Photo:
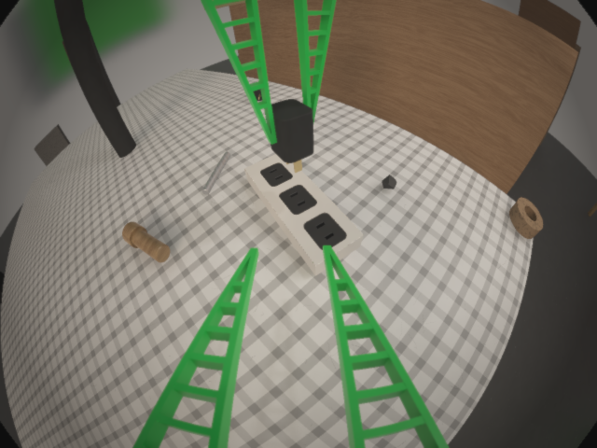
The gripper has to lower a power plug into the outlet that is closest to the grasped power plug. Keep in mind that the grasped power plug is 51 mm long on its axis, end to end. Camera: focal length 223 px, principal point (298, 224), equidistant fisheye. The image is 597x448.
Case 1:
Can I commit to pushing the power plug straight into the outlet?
Yes. It's lined up and straight, so slide it straight in.

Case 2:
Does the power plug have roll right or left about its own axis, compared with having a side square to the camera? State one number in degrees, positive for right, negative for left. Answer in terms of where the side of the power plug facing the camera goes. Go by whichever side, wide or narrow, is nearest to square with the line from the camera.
+27.3

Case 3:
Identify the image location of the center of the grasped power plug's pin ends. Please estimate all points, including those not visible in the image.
(294, 167)

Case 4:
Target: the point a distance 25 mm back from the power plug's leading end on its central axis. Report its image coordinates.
(291, 140)

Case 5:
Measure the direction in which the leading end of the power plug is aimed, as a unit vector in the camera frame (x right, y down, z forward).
[0.07, 0.57, 0.82]

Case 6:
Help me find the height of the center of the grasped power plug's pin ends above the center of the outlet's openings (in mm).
38

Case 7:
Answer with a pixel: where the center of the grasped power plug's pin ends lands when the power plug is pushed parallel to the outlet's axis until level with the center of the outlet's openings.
(297, 198)

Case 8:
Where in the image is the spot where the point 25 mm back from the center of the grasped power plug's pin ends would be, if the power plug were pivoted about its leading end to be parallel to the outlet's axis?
(291, 140)

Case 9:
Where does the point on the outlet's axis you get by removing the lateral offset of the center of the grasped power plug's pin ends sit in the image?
(293, 166)
